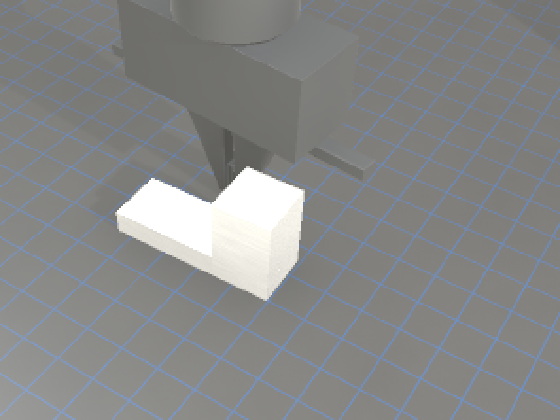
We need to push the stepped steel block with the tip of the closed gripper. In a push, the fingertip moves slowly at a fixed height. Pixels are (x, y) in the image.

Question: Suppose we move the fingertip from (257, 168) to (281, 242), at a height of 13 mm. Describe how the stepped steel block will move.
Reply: It slides, and turns clockwise by about 15° (seen from above).
